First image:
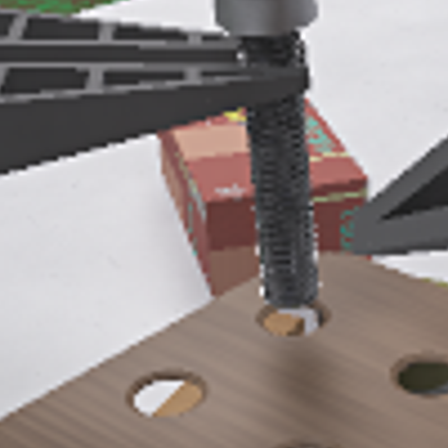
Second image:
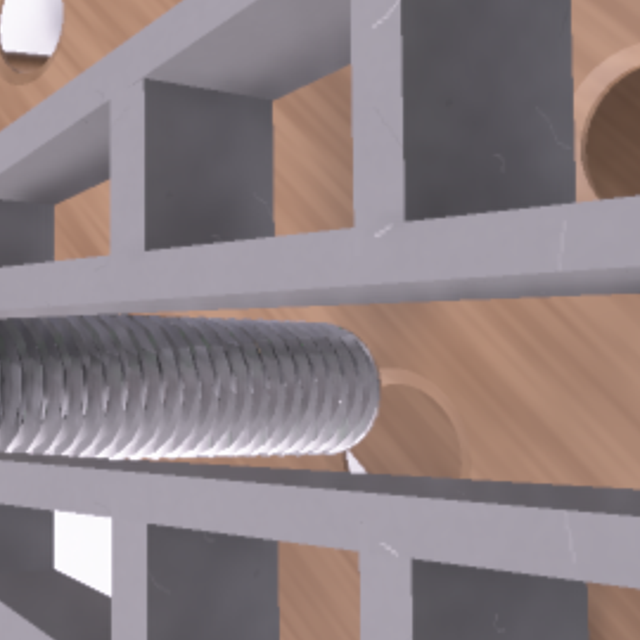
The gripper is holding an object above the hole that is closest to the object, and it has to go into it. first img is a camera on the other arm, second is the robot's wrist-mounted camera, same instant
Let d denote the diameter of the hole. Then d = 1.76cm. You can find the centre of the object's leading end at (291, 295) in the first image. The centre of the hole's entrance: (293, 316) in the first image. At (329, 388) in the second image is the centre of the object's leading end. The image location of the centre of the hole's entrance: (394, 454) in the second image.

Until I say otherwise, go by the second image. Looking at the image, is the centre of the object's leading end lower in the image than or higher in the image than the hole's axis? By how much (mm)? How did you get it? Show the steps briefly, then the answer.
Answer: Tip at (329, 388), hole at (394, 454)
Gap along the axis ≈ 12.0 mm
Pushed straight in, it lands at (393, 384)
Its miss has a component of 69.9 px up in the image
Scale that way ≈ 8.11 px/mm
Offset = 69.9 / 8.11 = 8.6 mm
Final answer: Higher, 8.6 mm
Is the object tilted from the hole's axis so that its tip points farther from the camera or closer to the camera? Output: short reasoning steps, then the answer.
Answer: Tip at (329, 388)
30 mm back along its center line: (150, 386)
If it were straight, that would be at (145, 398)
The difference has a component of 6.8 px closer to the camera
At about 6.46 px/mm, that's 6.8 / 6.46 = 1.1 mm
Its rear end leans asin(1.1 / 30) = 2° that way, so its tip points farther from the camera
Final answer: Farther
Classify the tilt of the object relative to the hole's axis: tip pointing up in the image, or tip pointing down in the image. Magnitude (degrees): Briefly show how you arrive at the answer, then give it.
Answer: Tip at (329, 388)
30 mm back along its center line: (150, 386)
If it were straight, that would be at (145, 398)
The difference has a component of 11.1 px up in the image
At about 9.22 px/mm, that's 11.1 / 9.22 = 1.2 mm
Its rear end leans asin(1.2 / 30) = 2° that way, so its tip points down in the image
Final answer: Down, 2°
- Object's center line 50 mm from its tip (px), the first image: (276, 130)
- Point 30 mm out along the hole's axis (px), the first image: (288, 223)
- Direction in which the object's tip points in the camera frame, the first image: [0.03, 0.85, 0.53]
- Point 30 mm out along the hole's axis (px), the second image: (222, 471)
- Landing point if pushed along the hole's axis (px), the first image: (293, 332)
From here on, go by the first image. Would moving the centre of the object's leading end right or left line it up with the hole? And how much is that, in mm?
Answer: Right, 0.3 mm
